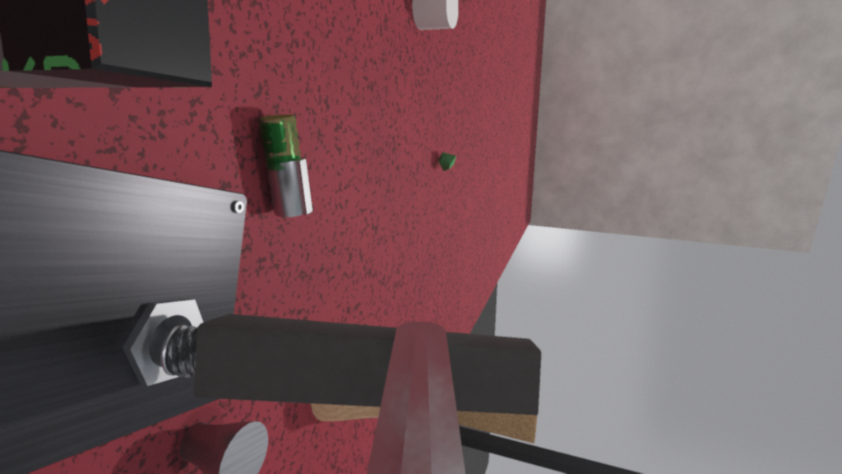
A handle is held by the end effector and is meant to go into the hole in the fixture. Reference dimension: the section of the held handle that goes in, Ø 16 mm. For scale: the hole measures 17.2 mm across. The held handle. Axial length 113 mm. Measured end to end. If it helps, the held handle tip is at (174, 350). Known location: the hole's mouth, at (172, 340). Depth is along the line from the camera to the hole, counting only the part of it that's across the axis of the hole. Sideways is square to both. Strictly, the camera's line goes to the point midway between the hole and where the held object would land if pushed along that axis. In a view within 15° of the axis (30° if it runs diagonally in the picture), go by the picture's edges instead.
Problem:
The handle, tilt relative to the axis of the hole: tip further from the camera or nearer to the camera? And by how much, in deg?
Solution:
15° nearer

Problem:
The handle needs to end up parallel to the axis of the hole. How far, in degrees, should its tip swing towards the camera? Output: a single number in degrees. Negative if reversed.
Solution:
-15

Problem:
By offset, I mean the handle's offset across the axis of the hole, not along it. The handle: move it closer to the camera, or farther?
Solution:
Farther

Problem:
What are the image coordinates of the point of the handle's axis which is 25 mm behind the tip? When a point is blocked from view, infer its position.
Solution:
(252, 355)

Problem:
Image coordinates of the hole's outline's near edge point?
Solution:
(151, 335)

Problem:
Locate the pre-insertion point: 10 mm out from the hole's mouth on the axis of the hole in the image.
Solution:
(195, 346)

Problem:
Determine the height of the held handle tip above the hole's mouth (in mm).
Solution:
6

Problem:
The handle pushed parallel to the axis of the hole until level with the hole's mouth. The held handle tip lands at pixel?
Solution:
(160, 346)
